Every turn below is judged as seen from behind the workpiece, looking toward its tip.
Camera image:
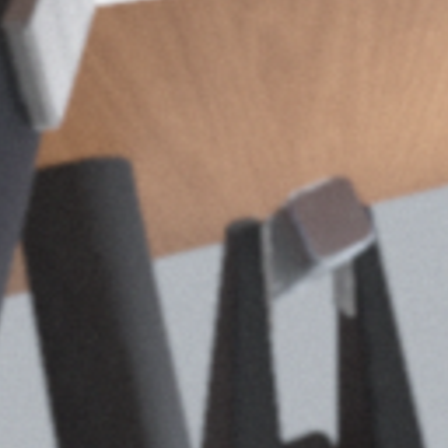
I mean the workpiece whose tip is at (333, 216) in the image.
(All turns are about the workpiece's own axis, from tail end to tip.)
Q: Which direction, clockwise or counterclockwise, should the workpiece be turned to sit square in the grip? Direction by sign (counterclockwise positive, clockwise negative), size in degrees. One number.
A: 12

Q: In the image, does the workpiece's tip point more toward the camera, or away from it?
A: toward
